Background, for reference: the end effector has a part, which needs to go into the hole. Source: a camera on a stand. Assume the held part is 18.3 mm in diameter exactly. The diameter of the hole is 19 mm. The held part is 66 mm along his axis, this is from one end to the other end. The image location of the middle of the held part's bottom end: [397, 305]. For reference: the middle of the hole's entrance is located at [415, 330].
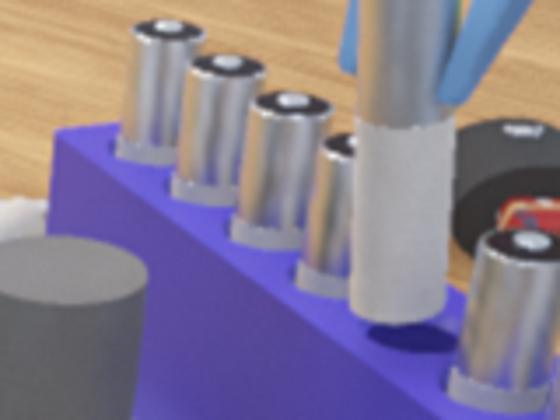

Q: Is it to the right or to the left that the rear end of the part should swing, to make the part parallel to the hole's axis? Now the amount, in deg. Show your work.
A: Tip at [397, 305]
50 mm back along its center line: [408, 57]
If it were straight, that would be at [446, 55]
The difference has a component of 36.8 px to the left
At about 5.53 px/mm, that's 36.8 / 5.53 = 6.7 mm
Its rear end leans asin(6.7 / 50) = 8° that way, so its tip points to the right
Final answer: 8° right
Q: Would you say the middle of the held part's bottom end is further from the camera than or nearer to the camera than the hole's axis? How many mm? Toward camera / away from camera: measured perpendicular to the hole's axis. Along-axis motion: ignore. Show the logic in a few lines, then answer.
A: Tip at [397, 305], hole at [415, 330]
Gap along the axis ≈ 8.0 mm
Pushed straight in, it lands at [390, 342]
Its miss has a component of 15.3 px nearer to the camera
Scale that way ≈ 1.97 px/mm
Offset = 15.3 / 1.97 = 7.8 mm
Final answer: 7.8 mm nearer
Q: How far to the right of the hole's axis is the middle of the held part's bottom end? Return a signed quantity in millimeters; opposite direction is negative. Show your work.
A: Tip at [397, 305], hole at [415, 330]
Gap along the axis ≈ 8.0 mm
Pushed straight in, it lands at [390, 342]
Its miss has a component of 22.5 px to the left
Scale that way ≈ 5.09 px/mm
Offset = 22.5 / 5.09 = 4.4 mm
Final answer: -4.4
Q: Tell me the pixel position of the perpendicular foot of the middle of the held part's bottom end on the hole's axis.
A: [422, 293]
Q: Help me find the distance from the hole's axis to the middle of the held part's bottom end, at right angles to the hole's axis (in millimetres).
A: 8.9
